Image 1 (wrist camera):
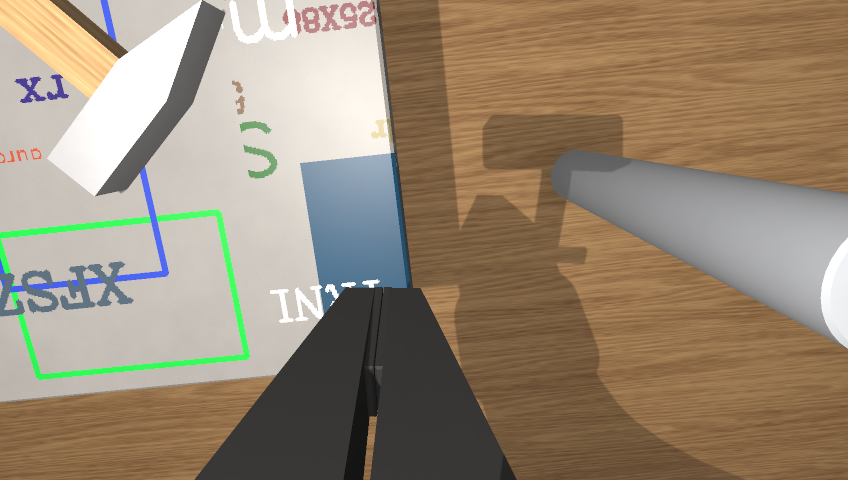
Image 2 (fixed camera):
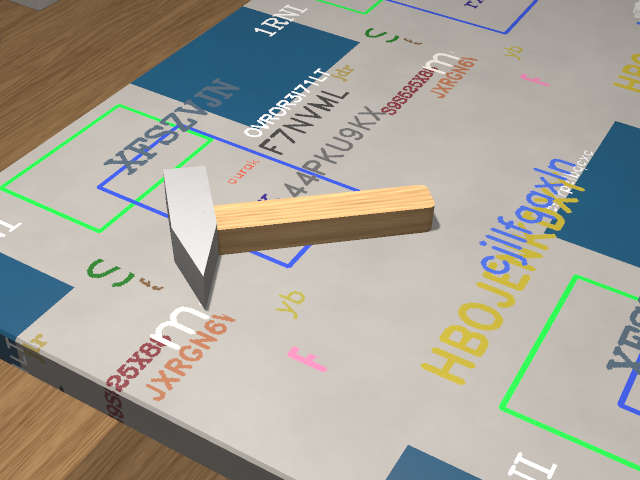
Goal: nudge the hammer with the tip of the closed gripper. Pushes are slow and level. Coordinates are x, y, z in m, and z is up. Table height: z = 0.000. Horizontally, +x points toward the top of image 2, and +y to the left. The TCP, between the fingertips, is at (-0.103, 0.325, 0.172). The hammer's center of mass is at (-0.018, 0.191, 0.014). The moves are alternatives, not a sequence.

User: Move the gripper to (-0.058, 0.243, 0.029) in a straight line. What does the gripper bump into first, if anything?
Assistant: Nothing

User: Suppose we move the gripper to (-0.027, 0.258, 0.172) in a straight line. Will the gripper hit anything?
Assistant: No.

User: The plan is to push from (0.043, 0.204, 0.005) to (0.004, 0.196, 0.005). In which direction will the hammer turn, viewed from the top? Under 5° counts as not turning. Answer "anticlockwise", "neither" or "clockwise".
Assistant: neither

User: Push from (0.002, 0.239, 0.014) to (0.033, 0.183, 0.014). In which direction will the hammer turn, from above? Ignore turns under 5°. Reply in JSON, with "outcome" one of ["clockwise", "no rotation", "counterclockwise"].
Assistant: {"outcome": "clockwise"}

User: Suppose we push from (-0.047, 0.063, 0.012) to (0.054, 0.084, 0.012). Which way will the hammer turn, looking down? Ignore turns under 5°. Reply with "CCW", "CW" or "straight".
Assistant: CCW

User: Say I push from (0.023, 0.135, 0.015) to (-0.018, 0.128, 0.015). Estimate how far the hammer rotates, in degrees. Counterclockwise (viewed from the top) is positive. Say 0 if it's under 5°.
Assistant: -25
